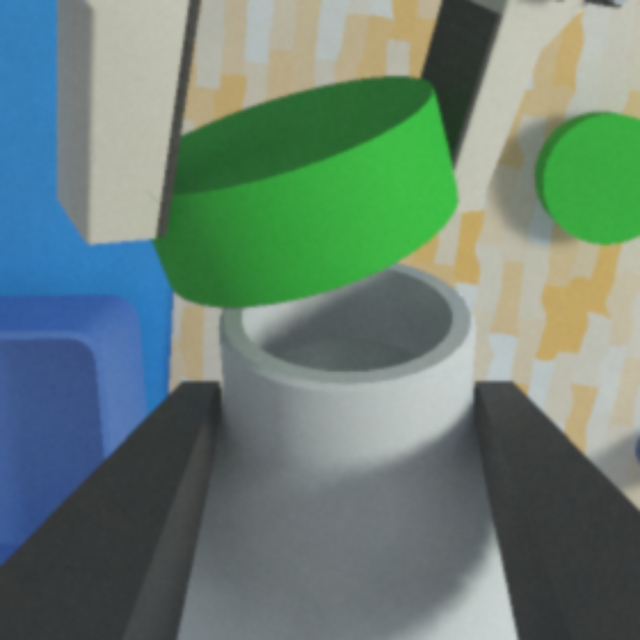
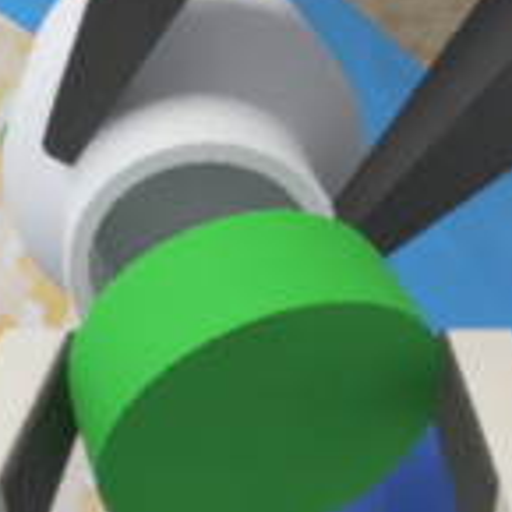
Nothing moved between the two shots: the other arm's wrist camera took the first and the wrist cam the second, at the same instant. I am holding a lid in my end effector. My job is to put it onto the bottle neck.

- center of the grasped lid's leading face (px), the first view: (312, 230)
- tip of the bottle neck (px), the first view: (347, 311)
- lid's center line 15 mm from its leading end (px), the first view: (282, 137)
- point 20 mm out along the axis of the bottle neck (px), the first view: (347, 191)
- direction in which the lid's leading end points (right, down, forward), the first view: [0.27, 0.89, 0.37]
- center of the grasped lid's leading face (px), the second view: (235, 348)
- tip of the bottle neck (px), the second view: (203, 267)
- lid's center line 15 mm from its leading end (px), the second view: (275, 433)
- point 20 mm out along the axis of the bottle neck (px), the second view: (219, 351)
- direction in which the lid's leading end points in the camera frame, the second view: [-0.37, -0.65, 0.67]
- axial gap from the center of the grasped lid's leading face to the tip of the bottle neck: 13 mm
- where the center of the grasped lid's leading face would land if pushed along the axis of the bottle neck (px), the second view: (224, 297)
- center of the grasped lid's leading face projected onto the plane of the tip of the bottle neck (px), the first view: (314, 303)
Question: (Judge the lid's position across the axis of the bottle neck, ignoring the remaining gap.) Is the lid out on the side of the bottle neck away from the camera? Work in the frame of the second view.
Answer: Yes
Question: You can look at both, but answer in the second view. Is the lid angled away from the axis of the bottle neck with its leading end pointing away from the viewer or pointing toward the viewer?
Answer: toward
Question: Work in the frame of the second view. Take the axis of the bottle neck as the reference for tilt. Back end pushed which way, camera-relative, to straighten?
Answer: Toward the camera.
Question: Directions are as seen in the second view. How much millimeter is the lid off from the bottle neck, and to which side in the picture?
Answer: 2 mm to the right
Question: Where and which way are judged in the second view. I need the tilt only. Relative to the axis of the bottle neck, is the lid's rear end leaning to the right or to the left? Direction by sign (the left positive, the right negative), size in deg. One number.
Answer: -10.3
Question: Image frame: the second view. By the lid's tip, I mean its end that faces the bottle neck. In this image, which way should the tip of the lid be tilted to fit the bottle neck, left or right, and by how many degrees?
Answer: Right, 10.3 degrees
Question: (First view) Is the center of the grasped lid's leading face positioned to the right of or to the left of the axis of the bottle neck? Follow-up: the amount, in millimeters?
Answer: left, 5 mm
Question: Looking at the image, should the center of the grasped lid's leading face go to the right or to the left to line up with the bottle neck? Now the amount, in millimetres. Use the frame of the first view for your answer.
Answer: right, 5 mm
